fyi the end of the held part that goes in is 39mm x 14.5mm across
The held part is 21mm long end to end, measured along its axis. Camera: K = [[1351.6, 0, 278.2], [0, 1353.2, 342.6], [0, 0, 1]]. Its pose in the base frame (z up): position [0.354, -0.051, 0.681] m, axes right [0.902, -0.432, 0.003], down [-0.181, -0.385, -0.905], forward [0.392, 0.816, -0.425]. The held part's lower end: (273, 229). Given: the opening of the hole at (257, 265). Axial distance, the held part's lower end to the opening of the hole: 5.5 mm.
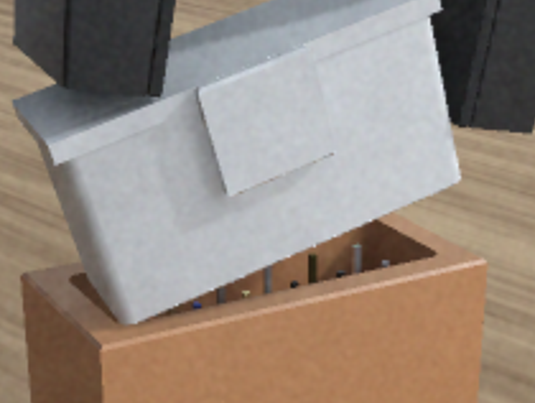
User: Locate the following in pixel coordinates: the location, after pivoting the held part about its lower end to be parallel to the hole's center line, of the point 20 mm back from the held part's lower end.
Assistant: (273, 39)
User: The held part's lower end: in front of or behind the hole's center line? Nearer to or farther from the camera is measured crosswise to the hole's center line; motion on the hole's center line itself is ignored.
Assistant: In front
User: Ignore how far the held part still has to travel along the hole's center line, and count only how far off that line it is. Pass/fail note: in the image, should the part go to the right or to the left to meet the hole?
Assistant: To the left
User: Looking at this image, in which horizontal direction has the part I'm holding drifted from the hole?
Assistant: To the right.
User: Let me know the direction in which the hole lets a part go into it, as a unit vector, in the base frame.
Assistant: [0.00, 0.00, -1.00]
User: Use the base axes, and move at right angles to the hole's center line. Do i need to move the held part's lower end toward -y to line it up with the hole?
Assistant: No
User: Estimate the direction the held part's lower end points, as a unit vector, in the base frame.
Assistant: [0.27, 0.01, -0.96]
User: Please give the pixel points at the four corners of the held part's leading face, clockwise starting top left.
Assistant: (84, 275), (402, 141), (466, 181), (124, 330)
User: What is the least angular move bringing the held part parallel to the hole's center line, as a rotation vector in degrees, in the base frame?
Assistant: [0, 16, 0]
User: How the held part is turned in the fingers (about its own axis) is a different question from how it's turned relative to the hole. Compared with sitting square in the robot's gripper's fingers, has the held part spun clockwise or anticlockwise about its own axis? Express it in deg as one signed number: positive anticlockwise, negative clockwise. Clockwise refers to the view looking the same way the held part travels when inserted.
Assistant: 1
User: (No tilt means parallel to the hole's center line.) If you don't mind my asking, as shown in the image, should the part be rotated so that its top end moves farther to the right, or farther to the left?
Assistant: Its top end should move 14° farther to the right.
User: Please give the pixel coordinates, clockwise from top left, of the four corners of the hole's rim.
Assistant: (63, 276), (369, 215), (442, 254), (119, 326)
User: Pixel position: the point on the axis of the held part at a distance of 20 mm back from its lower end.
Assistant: (223, 53)
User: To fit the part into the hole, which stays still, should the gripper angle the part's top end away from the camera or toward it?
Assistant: Angle the top end 7 degrees away from the camera.
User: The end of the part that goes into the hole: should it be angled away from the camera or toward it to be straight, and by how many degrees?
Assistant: Toward the camera, 7°
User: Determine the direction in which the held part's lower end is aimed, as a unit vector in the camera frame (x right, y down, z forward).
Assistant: [0.24, 0.82, 0.52]
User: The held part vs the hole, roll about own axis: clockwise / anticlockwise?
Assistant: Clockwise
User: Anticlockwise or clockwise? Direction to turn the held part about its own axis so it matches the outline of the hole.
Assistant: Anticlockwise
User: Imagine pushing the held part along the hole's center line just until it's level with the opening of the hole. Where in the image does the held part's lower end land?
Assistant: (273, 277)
